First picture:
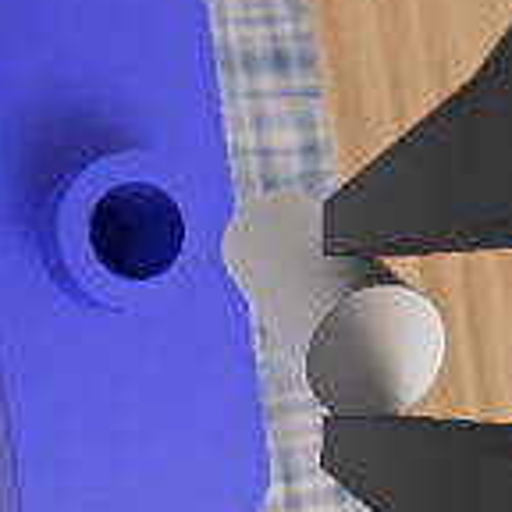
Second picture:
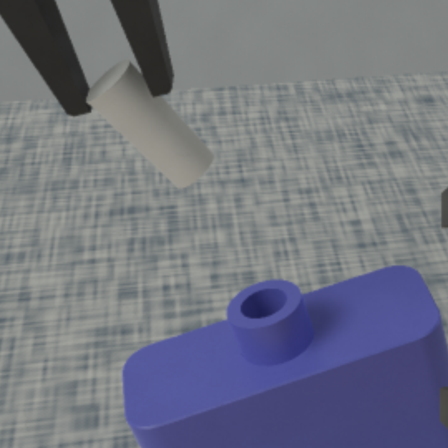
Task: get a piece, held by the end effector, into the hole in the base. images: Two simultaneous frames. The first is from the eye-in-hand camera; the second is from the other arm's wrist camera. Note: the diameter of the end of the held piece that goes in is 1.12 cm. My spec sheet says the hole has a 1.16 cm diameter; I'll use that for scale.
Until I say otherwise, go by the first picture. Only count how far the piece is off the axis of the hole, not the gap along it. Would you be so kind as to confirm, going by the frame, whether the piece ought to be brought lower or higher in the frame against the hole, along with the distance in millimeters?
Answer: Higher, 3.9 mm
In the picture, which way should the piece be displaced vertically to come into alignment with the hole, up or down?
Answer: Up
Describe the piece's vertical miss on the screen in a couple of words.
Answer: Too far down
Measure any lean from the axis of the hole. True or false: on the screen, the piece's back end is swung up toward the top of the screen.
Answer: False
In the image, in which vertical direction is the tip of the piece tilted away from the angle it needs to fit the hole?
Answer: Up
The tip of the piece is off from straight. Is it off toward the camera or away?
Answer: away
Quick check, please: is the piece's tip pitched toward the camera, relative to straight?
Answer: No
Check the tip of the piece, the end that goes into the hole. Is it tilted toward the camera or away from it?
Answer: Away from it
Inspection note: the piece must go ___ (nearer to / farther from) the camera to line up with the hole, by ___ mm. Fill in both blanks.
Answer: Nearer to, 2.0 mm
